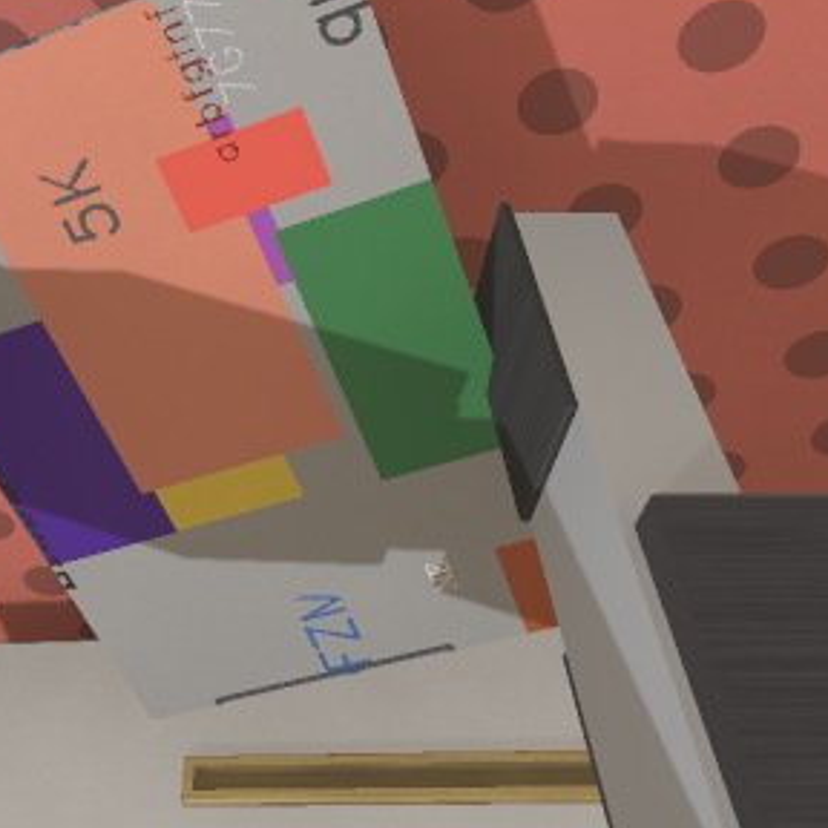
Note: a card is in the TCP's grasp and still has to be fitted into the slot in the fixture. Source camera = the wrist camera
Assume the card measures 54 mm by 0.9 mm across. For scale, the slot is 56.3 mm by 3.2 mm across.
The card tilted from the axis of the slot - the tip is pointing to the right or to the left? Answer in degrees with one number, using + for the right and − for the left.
14
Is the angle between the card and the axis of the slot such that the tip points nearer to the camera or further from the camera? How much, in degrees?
Nearer, 8 degrees
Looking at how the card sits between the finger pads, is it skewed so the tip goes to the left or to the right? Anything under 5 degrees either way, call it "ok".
Right
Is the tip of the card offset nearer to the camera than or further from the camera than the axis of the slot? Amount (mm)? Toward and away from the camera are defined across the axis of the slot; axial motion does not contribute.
Further, 1.9 mm
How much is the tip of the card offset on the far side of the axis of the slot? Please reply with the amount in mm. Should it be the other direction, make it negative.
1.9
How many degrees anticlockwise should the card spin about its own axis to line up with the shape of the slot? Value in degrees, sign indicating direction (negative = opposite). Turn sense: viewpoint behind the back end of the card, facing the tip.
-3
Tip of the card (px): [358, 670]
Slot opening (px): [405, 775]
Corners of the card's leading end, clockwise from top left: [163, 712], [571, 617], [574, 624], [163, 719]
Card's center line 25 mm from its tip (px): [286, 527]
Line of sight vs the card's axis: 40 degrees
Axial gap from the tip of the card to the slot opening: 22.7 mm
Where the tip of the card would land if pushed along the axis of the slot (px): [370, 762]
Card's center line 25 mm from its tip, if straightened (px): [342, 544]
